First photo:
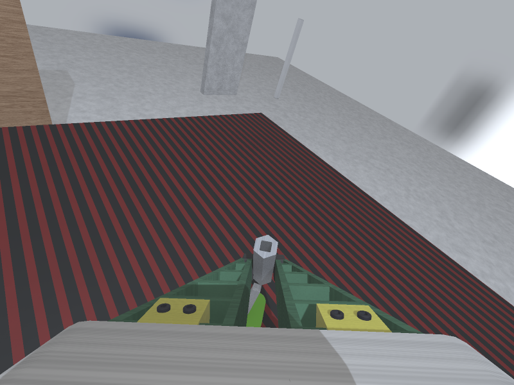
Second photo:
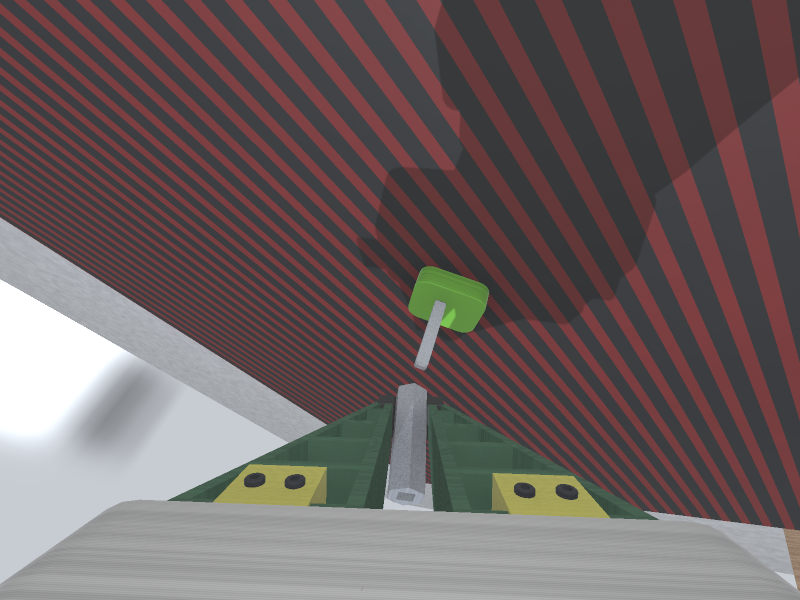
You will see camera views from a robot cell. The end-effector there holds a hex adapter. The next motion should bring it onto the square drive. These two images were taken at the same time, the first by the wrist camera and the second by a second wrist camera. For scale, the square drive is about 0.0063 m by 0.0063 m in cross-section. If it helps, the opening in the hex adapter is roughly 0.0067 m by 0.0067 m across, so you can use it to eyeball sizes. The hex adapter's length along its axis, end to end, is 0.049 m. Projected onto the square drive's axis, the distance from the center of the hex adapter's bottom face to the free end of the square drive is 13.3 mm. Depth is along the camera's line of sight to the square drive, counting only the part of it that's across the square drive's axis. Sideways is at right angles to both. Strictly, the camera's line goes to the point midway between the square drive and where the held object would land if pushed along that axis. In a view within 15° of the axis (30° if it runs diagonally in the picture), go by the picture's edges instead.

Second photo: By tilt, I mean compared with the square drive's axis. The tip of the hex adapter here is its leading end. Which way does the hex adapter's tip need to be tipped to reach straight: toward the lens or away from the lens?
Toward the lens, by 15°.
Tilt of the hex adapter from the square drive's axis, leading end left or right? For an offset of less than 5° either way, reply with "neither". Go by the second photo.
Left
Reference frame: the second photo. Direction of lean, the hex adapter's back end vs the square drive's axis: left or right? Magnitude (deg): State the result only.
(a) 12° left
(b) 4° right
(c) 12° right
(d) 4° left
c
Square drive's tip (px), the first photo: [257, 286]
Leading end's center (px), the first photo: [262, 275]
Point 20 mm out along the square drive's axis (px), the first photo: [264, 272]
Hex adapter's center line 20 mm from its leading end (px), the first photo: [263, 264]
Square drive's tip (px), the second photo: [420, 367]
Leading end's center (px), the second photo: [411, 392]
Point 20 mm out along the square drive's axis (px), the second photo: [408, 404]
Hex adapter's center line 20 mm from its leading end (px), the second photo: [409, 429]
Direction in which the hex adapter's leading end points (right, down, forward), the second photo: [0.07, -0.64, 0.77]
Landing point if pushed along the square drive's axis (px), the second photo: [419, 369]
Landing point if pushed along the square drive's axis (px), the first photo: [258, 284]
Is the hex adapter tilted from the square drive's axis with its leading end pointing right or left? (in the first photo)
Right
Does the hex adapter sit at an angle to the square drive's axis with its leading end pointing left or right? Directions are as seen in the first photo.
Right
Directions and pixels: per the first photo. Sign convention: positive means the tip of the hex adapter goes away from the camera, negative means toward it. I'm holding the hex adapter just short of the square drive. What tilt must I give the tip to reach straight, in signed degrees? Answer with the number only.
-18
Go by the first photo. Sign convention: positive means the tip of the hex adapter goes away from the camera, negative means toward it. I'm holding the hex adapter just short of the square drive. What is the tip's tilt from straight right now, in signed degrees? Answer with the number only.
18
